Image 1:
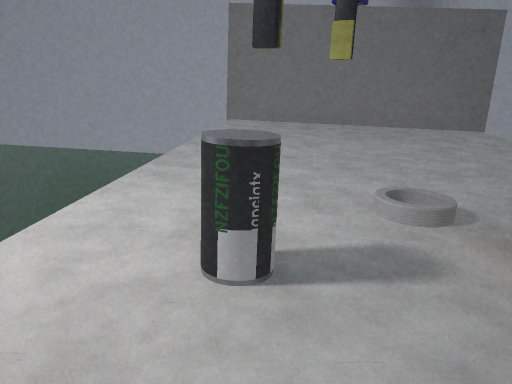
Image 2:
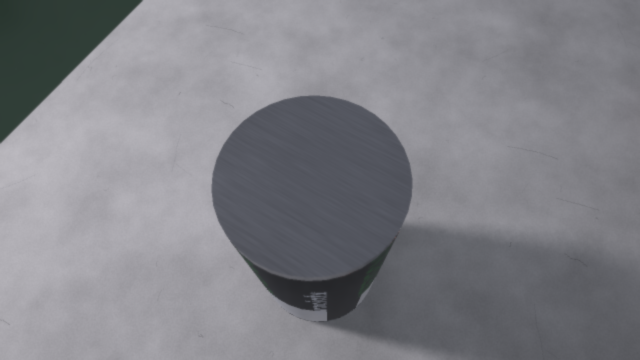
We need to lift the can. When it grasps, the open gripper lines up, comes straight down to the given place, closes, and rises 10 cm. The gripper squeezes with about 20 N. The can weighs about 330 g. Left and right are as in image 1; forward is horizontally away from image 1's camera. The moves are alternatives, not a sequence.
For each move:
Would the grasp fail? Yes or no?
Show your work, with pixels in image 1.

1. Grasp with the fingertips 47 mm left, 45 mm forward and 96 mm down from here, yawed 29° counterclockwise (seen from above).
Open fingertips: (228, 190) and (246, 163)
Their height above the table: 87 mm
Way in: clear.
The fingers overlap it by 35 mm from their tips.
Width at the pads: 65 mm
Once gripped, the pads press on it head-on.
Weight: about 330 g
Center of mass: (239, 204), 1 mm horizontally from the middle of where it's gripped
The pads can hold that.
Answer: No

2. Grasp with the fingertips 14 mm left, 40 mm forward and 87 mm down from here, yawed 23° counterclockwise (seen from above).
Open fingertips: (267, 181) and (287, 157)
Their height above the table: 96 mm
Way in: clear.
The fingers overlap it by 26 mm from their tips.
They meet a corner or a slope.
That's too steep for friction to hold.
Answer: Yes

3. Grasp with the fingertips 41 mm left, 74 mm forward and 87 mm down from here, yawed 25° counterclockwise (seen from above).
Open fingertips: (234, 169) and (256, 149)
Their height above the table: 97 mm
Way in: a finger hits the can at (245, 139).
Answer: Yes

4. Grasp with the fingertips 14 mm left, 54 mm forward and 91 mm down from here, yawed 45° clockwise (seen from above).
Open fingertips: (219, 168) and (333, 168)
Their height above the table: 93 mm
Way in: a finger hits the can at (220, 135).
Answer: Yes

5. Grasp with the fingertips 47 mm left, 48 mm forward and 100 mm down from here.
Open fingertips: (199, 189) and (271, 169)
Their height above the table: 84 mm
Way in: clear.
The fingers overlap it by 38 mm from their tips.
Width at the pads: 65 mm
Once gripped, the pads press on it head-on.
Weight: about 330 g
Center of mass: (239, 204), 1 mm horizontally from the middle of where it's gripped
The pads can hold that.
Answer: No

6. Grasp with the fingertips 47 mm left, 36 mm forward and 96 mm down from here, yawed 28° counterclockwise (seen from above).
Open fingertips: (225, 192) and (247, 165)
Their height above the table: 88 mm
Way in: clear.
The fingers overlap it by 34 mm from their tips.
Width at the pads: 65 mm
Once gripped, the pads press on it head-on.
Weight: about 330 g
Center of mass: (239, 204), 0 mm horizontally from the middle of where it's gripped
The pads can hold that.
Answer: No
